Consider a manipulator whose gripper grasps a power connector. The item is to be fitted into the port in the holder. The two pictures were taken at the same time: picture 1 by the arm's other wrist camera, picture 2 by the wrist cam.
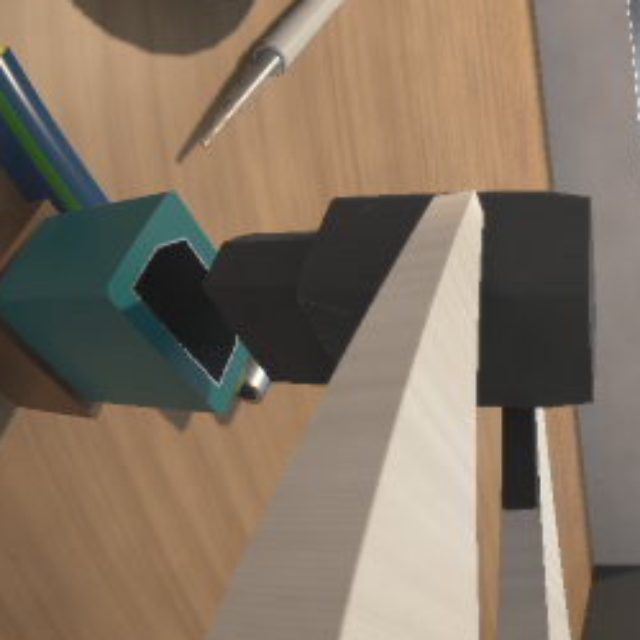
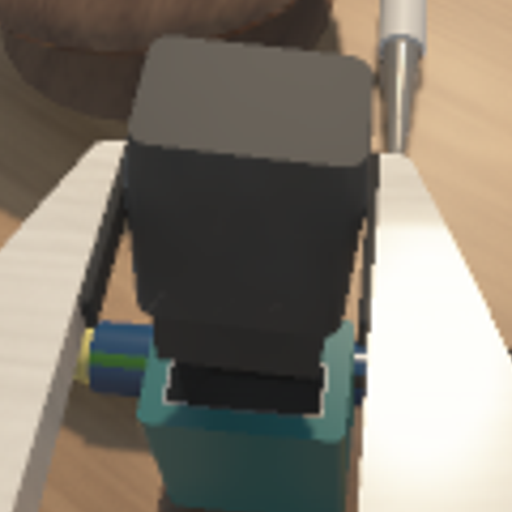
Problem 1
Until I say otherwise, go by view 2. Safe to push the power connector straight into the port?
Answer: No. Swing the power connector's rear end 6° to the left, pivoting on its tip. Then slide it straight in.
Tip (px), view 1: [251, 303]
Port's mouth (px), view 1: [194, 306]
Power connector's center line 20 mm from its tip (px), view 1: [379, 304]
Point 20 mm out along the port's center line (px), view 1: [299, 302]
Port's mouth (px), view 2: [247, 371]
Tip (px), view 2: [242, 332]
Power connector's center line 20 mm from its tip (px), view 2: [246, 251]
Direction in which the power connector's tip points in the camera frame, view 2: [-0.06, 0.69, 0.72]
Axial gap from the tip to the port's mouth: 11.4 mm
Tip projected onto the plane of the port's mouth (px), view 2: [248, 370]
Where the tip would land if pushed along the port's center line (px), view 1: [195, 305]
